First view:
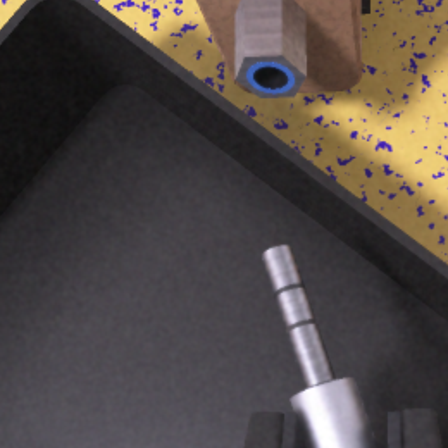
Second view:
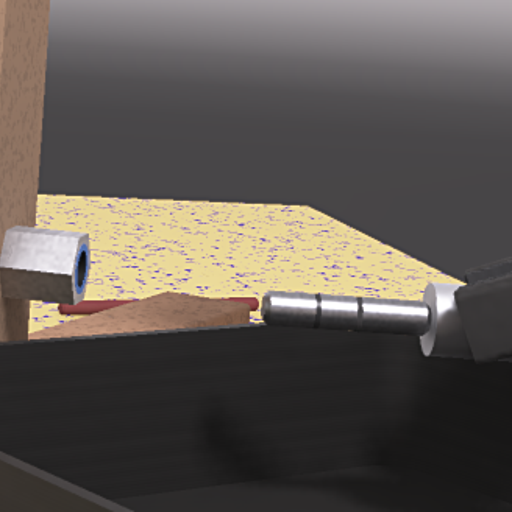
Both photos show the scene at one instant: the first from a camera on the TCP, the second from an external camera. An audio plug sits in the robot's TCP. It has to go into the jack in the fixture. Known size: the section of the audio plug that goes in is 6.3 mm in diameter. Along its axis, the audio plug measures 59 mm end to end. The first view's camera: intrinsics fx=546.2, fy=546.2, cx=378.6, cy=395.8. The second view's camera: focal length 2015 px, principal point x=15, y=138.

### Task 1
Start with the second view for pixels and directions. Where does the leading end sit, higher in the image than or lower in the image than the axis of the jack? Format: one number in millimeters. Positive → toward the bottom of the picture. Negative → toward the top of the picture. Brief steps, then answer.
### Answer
Leading end at x=262, y=307, jack at x=81, y=269
Gap along the axis ≈ 34.0 mm
Pushed straight in, it lands at x=80, y=286
Its miss has a component of 17.6 px toward the bottom of the picture
Scale that way ≈ 5.42 px/mm
Offset = 17.6 / 5.42 = 3.2 mm
Final answer: 3.2
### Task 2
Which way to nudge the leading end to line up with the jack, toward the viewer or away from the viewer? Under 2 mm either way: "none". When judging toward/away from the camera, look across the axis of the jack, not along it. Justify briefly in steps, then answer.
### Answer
The second view: leading end at x=262, y=307, jack at x=81, y=269
The first view: leading end at x=275, y=248, jack at x=270, y=78
Let g be the gap along the axis, d the offset away from the second view's camera, and s the offset downward in the second view
s ≈ 3.3 mm
In the second view it looks 33.1 mm out along the axis: 0.97 g + 0.24 d = 33.1
In the first view it looks 0.7 mm across the axis (right is positive): 1.0 d + 0.05 s = 0.7
Solving: g = 34.0 mm, d = 0.5 mm
Final answer: none
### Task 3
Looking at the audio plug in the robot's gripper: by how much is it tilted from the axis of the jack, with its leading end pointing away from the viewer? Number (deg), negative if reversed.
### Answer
-18
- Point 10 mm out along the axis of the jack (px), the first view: x=271, y=125
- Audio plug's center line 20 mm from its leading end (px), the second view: x=373, y=315
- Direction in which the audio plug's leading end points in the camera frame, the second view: [-1.00, -0.07, -0.03]
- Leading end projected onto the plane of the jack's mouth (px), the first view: x=274, y=88
